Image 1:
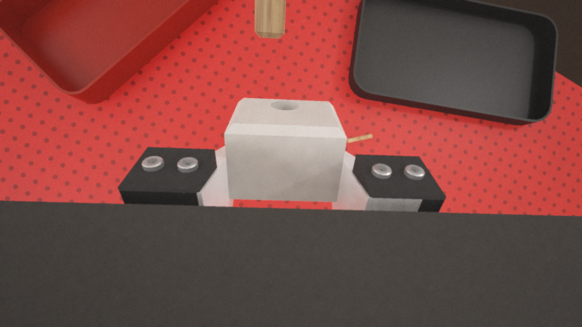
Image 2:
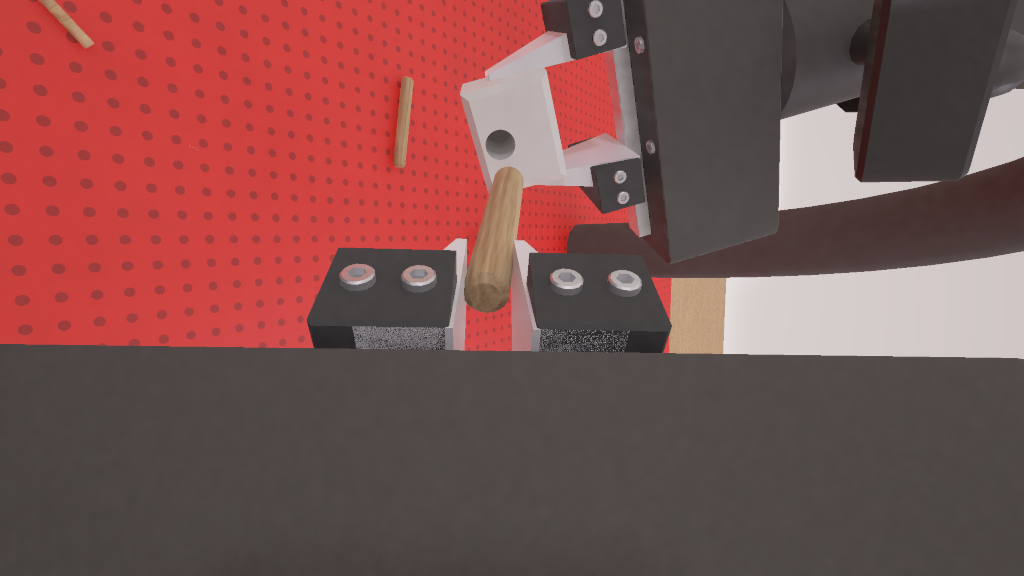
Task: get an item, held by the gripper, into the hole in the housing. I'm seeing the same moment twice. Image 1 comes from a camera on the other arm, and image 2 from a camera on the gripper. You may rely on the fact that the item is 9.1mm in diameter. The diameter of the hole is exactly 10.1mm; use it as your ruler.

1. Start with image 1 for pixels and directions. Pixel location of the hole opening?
(284, 105)
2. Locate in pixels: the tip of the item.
(269, 37)
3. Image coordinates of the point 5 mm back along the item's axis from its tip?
(269, 19)
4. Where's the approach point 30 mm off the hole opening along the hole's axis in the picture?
(288, 6)
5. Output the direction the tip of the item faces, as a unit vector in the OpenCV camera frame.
[-0.06, 0.91, 0.41]
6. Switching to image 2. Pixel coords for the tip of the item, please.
(509, 179)
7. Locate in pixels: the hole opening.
(500, 145)
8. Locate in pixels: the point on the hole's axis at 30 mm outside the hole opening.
(503, 171)
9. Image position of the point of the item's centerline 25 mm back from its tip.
(502, 209)
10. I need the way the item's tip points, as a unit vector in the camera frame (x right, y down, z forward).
[0.06, -0.51, 0.86]
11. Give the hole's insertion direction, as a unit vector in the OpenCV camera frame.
[-0.05, -0.50, 0.86]
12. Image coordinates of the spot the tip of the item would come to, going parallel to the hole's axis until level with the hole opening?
(506, 160)
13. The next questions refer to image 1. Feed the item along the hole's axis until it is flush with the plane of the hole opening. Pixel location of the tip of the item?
(268, 105)
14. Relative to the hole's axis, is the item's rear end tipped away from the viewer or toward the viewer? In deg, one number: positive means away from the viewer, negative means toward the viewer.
6
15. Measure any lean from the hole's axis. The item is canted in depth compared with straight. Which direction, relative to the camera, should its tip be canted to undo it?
Away from the camera
